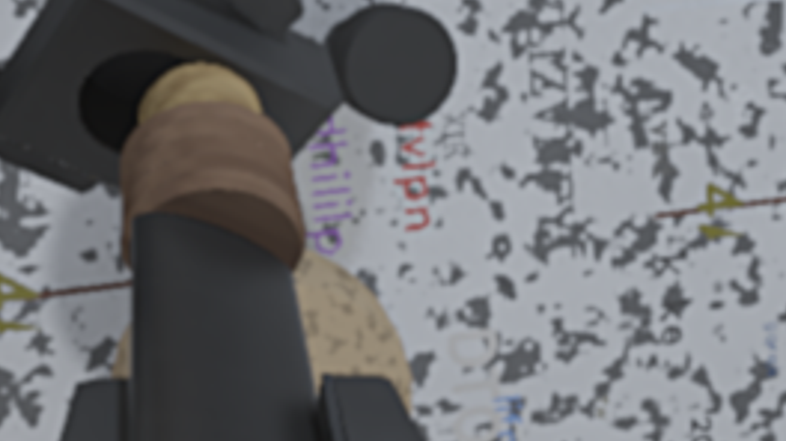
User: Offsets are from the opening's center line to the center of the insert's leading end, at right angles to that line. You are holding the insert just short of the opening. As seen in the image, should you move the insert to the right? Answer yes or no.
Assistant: No

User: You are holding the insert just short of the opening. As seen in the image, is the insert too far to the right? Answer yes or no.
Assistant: Yes
